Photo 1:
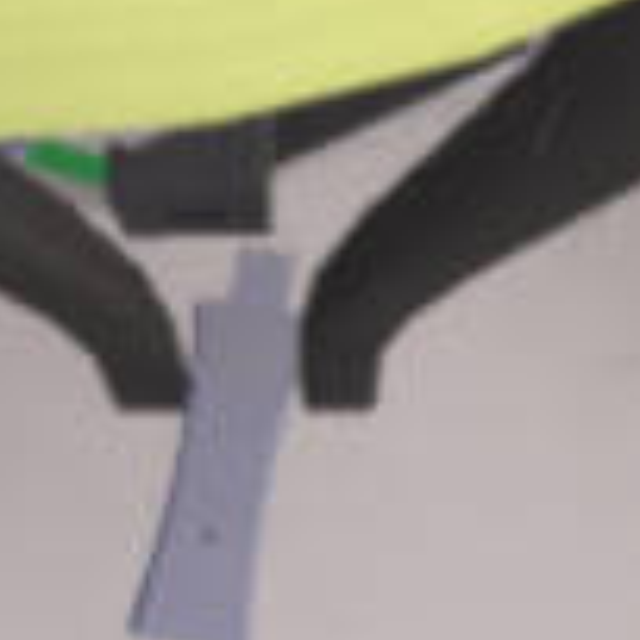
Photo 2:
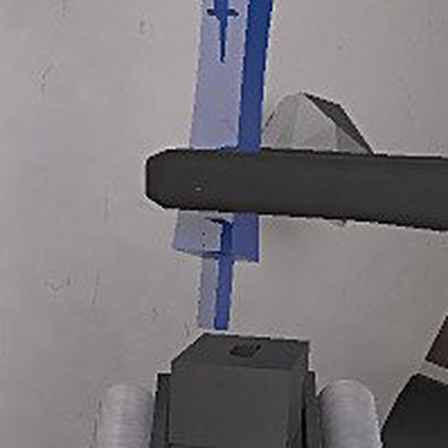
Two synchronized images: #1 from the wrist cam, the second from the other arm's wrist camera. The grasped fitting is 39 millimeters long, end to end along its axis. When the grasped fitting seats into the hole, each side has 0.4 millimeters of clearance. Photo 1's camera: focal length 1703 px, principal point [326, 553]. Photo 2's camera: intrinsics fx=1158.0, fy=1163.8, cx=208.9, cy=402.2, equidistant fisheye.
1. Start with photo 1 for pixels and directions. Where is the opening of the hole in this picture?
[191, 216]
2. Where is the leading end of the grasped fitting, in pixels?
[268, 251]
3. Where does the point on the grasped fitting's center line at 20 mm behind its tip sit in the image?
[227, 450]
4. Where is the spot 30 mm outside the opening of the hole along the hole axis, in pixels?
[186, 523]
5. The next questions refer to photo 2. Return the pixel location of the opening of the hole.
[244, 350]
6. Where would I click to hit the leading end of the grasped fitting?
[211, 329]
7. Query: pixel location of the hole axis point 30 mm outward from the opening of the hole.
[258, 23]
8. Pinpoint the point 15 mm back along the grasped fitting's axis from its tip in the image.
[225, 157]
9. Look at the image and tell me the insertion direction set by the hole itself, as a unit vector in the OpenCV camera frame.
[-0.04, 0.97, 0.24]
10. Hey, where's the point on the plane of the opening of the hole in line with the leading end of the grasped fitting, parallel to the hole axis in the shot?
[210, 364]
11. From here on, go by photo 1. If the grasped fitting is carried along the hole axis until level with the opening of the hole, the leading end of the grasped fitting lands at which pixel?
[268, 221]
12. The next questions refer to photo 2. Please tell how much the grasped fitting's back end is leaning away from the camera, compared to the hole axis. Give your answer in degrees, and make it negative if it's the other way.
10
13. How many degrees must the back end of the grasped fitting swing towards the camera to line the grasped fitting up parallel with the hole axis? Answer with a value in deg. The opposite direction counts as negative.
10
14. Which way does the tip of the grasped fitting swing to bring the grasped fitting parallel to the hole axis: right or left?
right
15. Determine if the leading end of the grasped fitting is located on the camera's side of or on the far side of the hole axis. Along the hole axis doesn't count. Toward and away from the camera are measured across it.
camera's side
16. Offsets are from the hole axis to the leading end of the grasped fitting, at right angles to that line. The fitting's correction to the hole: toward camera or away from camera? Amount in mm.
Away from camera, 6.8 mm.
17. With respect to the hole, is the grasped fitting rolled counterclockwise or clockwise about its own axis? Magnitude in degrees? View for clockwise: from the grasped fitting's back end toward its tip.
4 deg clockwise
